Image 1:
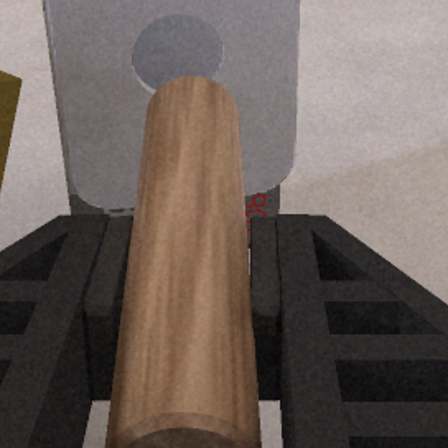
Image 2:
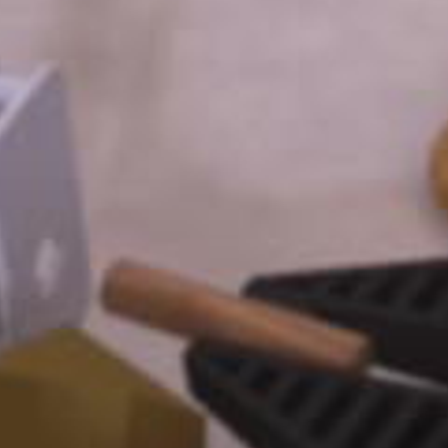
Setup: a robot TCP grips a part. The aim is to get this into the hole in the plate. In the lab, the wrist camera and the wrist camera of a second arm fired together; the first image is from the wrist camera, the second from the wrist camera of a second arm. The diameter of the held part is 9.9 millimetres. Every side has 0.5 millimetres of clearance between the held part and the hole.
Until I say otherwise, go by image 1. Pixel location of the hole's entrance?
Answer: (178, 58)

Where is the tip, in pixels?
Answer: (192, 115)

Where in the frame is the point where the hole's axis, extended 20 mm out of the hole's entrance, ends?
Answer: (203, 138)

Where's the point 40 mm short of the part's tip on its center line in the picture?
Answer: (185, 390)

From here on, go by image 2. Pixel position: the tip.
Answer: (112, 285)

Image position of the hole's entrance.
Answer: (49, 265)

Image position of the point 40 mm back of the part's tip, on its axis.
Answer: (322, 355)

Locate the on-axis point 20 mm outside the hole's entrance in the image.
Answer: (157, 287)

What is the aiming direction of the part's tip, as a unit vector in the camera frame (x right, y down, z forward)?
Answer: [-0.88, -0.30, 0.37]

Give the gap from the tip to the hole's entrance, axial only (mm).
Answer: 11.7 mm

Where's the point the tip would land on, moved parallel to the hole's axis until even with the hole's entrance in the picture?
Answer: (50, 272)

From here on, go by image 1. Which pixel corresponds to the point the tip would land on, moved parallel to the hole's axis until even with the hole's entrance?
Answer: (179, 71)

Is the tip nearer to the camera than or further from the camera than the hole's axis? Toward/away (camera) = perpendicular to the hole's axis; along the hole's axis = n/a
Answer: further

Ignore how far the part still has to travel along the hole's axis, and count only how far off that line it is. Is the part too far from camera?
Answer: Yes

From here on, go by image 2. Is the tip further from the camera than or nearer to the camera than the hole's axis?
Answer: further

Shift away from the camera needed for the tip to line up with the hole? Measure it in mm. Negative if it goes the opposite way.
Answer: -1.1
